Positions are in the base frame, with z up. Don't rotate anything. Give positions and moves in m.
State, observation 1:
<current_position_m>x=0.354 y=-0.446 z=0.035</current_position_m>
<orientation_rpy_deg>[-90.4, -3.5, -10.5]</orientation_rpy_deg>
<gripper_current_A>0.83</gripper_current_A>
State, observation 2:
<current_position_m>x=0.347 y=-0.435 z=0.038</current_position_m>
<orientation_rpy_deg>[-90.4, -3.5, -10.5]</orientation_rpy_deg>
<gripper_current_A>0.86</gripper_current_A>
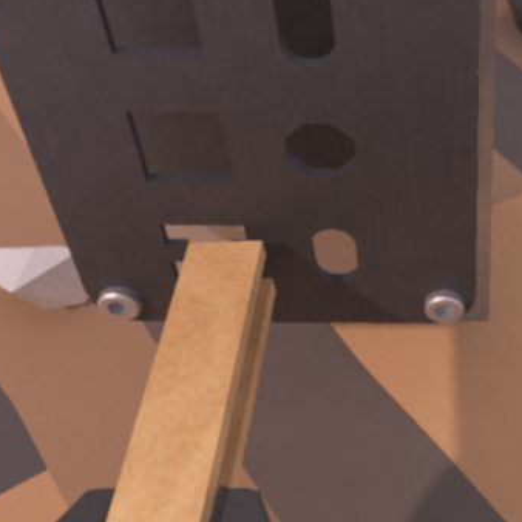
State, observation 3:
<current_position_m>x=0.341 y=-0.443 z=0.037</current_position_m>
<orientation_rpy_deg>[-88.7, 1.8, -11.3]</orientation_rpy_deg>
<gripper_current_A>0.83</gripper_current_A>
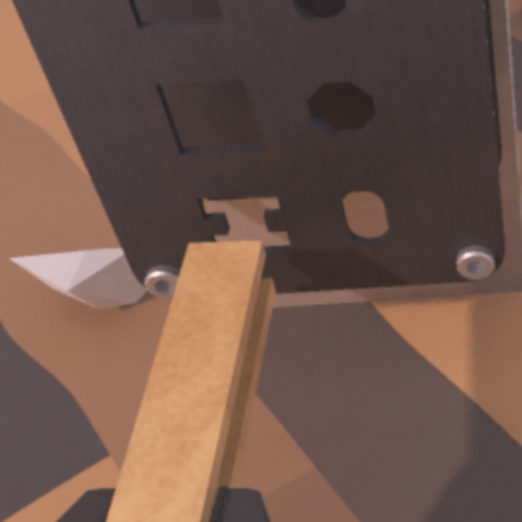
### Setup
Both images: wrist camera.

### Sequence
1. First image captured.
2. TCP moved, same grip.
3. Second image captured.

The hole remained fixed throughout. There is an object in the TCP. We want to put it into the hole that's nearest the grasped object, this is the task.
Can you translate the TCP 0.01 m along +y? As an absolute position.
x=0.341 y=-0.433 z=0.037
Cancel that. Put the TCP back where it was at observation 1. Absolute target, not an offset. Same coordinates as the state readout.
x=0.354 y=-0.446 z=0.035
